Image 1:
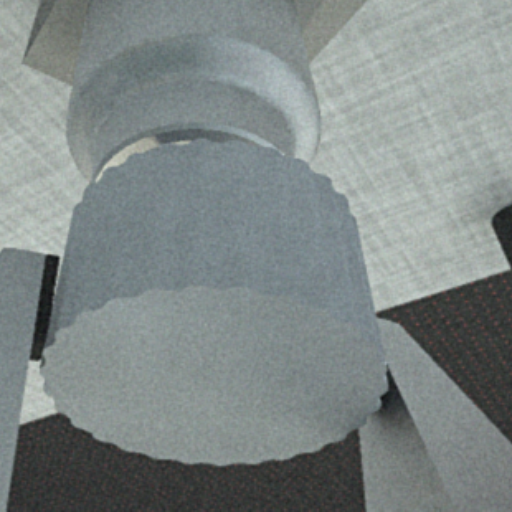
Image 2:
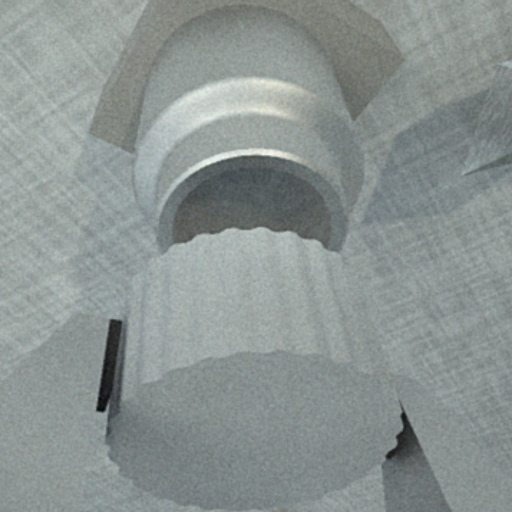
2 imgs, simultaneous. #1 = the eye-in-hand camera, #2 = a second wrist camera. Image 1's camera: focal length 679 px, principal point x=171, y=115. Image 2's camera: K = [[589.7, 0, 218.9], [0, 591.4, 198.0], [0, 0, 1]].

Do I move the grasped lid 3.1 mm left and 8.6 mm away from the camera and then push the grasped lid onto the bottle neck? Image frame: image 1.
No. Swing the grasped lid's back end 2° right, pivoting on its leading end. Then make that move, and push it straight on.
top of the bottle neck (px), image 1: x=194, y=203
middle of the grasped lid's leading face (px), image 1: x=211, y=244
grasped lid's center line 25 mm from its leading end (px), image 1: x=211, y=374
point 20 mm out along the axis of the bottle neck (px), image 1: x=195, y=285
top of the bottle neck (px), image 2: x=252, y=233
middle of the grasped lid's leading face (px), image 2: x=242, y=319
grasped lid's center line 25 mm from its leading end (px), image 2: x=253, y=429
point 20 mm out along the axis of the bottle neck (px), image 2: x=257, y=299
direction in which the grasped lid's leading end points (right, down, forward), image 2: [-0.05, -0.62, 0.79]
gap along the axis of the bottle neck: 17.5 mm
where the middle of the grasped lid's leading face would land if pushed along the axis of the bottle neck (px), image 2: x=239, y=262
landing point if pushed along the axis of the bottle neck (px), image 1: x=208, y=174
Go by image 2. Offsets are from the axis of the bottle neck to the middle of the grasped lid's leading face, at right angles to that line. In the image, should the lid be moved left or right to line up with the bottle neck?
Right
